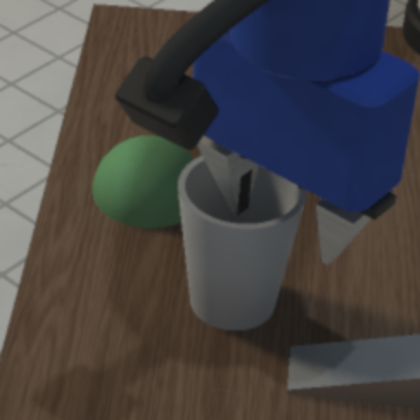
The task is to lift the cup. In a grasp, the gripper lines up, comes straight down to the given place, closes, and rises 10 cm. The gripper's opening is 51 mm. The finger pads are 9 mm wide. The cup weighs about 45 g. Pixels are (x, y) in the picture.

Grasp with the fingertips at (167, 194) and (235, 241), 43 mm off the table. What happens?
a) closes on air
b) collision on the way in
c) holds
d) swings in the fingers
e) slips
c
